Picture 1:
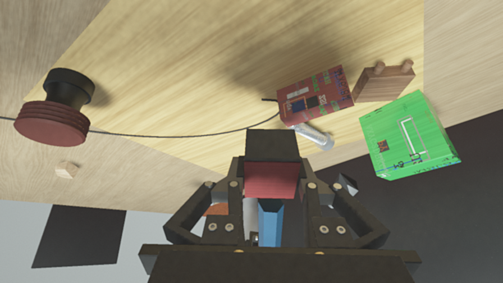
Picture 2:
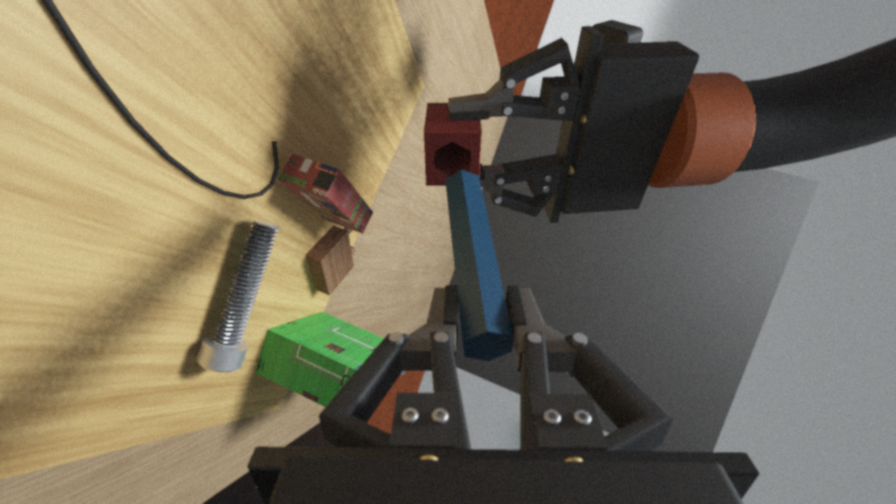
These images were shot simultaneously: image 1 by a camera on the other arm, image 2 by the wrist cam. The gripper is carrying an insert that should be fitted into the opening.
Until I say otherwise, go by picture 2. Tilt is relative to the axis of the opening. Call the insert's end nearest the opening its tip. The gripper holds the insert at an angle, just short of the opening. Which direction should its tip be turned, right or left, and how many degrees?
Right, 5 degrees
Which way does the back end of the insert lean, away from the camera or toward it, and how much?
Away from the camera, 2 degrees.
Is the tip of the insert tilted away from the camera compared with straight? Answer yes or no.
no
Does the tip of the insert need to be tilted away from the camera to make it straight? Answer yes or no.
yes
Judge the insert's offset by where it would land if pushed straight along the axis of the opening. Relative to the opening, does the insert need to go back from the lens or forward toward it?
Forward toward the lens, 3 mm.
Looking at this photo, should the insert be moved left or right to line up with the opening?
It should be moved left.
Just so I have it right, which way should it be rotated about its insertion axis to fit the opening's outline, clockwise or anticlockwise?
Clockwise
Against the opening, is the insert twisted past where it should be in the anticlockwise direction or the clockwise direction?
anticlockwise
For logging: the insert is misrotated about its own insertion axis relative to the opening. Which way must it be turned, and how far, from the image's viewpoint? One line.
clockwise 5 degrees
